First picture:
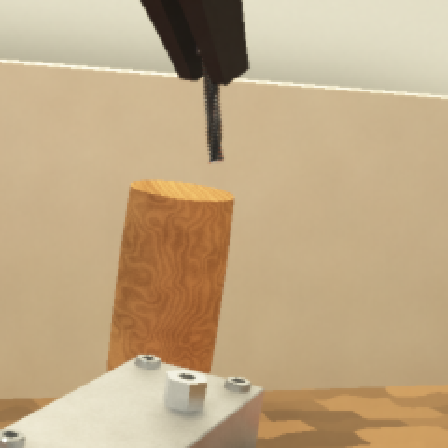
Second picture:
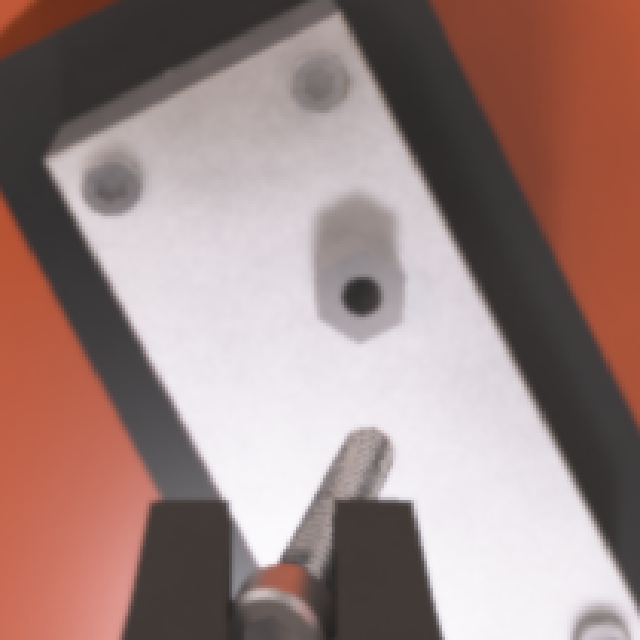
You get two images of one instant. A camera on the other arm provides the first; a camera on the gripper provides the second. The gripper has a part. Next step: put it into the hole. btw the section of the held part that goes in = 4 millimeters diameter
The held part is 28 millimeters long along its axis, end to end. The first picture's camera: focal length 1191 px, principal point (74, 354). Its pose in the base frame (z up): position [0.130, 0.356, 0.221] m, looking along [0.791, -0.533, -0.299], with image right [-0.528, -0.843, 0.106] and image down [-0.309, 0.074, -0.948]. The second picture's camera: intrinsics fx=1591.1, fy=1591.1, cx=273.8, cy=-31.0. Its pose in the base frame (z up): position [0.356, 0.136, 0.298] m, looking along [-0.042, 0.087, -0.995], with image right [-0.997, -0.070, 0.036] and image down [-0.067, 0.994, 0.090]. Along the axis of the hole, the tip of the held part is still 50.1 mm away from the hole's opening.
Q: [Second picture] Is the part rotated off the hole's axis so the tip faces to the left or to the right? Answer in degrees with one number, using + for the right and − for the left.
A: 16
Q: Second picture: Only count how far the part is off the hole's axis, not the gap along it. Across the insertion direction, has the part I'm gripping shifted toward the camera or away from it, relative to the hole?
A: It has shifted toward the camera.
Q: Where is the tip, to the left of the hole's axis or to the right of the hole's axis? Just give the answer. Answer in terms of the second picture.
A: left
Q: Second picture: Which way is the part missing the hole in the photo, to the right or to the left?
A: It's missing it to the left.
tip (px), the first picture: (216, 162)
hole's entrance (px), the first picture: (187, 376)
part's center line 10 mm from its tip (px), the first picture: (213, 118)
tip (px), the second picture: (369, 450)
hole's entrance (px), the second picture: (362, 296)
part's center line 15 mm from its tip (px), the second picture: (324, 540)
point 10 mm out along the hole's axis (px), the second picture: (371, 326)
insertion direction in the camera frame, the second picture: [-0.04, -0.09, 1.00]
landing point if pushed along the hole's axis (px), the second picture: (323, 264)
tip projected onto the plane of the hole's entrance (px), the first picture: (186, 369)
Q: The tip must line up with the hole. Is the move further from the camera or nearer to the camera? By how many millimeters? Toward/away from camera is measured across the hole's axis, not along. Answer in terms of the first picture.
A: 5 mm nearer
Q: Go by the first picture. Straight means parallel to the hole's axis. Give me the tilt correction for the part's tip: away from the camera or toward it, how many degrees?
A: Away from the camera, 12°
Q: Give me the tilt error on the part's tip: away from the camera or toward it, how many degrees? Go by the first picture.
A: Toward the camera, 12°
